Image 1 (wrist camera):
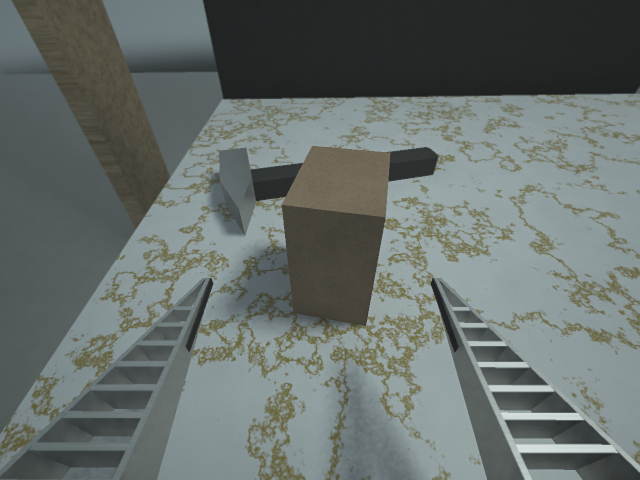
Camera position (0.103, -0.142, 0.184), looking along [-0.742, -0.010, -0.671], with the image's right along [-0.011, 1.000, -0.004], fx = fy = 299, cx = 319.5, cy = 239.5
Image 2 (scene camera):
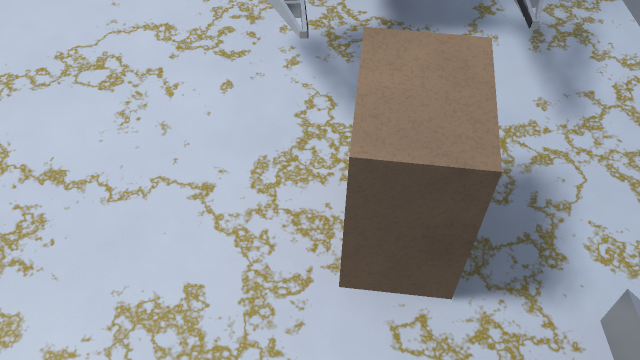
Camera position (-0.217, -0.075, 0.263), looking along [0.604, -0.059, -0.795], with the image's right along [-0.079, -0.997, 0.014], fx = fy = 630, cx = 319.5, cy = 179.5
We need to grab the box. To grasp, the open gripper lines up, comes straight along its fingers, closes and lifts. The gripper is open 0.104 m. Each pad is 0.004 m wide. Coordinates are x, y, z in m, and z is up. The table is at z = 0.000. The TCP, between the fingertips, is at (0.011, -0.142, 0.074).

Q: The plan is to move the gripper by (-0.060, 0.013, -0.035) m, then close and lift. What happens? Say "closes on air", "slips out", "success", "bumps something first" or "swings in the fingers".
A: success

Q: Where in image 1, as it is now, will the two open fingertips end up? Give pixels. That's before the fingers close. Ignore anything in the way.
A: (266, 247) and (414, 247)
